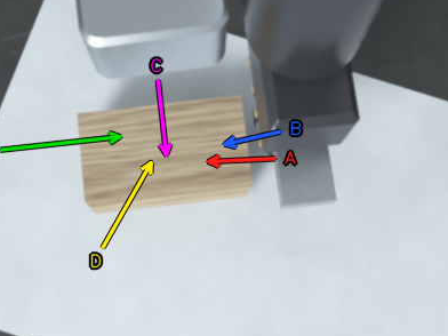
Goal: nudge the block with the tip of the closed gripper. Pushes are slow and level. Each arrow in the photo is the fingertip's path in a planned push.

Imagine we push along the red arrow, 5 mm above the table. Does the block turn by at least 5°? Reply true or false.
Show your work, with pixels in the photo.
The push goes from (274, 158) to (208, 161).
In the photo, it goes mostly left.
The center of mass is at (165, 156). Projected to the push's height, it's at (166, 162).
The push's line passes through the center of mass.
Pushing left, through the center of mass, slides it with almost no turn.
Answer: false
